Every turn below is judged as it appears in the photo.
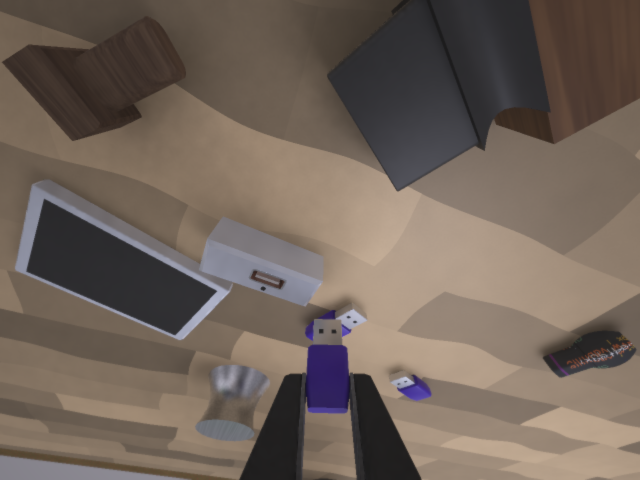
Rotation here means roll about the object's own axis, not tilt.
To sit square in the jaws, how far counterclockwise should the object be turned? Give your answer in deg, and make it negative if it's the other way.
0
